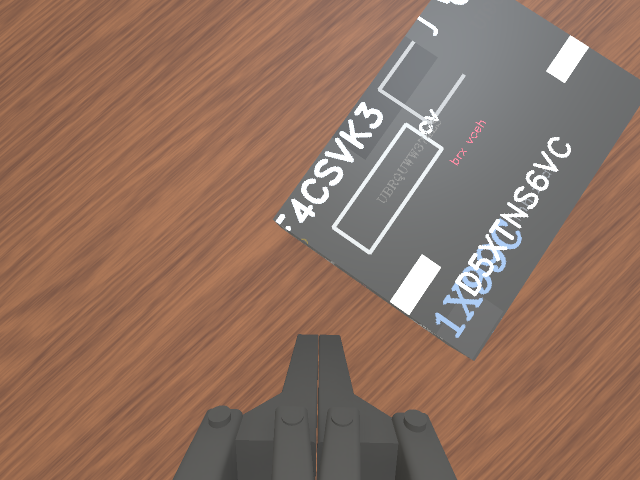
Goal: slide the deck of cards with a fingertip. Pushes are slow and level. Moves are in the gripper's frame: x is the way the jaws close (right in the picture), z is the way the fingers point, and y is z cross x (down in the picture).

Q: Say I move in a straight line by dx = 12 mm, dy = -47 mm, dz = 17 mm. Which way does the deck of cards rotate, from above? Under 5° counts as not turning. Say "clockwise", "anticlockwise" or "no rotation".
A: clockwise

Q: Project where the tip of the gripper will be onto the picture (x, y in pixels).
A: (357, 199)

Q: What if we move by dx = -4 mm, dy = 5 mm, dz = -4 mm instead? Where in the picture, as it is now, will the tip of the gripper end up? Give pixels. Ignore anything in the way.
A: (304, 377)

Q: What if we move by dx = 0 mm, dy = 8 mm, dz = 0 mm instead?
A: (318, 374)
